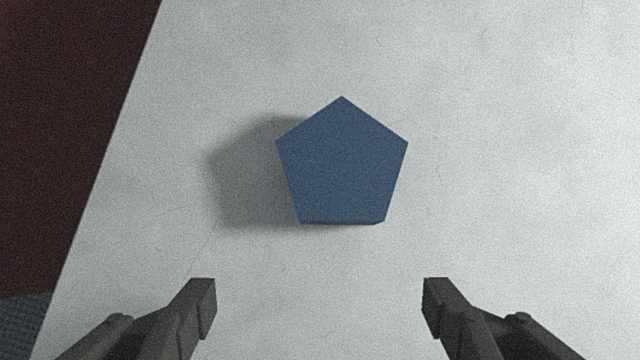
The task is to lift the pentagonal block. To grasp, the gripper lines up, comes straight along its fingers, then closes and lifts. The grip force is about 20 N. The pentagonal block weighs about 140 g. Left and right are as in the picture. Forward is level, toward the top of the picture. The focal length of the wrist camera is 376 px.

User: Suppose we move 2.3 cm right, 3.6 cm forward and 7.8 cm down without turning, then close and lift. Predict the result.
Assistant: It's held firmly, and lifts cleanly.

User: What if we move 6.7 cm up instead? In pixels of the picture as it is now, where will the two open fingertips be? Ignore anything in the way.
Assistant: (127, 336) and (511, 335)

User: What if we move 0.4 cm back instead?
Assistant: (216, 306) and (422, 305)

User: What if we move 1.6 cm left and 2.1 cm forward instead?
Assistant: (177, 238) and (377, 237)
